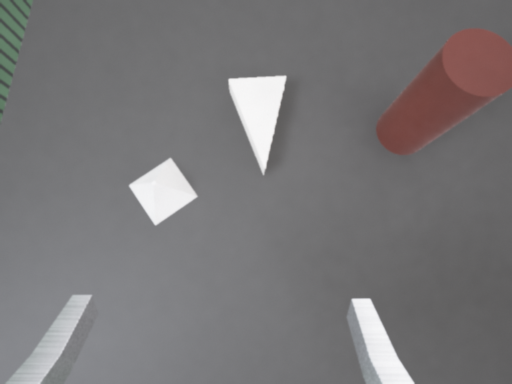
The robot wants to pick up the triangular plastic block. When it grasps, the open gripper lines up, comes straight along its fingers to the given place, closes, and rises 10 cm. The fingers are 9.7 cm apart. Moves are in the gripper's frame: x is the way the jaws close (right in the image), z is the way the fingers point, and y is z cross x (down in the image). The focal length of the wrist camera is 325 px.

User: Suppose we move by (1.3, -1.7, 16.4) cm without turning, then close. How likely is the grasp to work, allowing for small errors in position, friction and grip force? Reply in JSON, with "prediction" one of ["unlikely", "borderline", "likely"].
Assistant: {"prediction": "borderline"}

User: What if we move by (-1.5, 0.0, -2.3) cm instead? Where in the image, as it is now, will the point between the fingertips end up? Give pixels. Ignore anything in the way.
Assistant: (171, 364)

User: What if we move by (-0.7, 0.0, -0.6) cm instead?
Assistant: (201, 318)
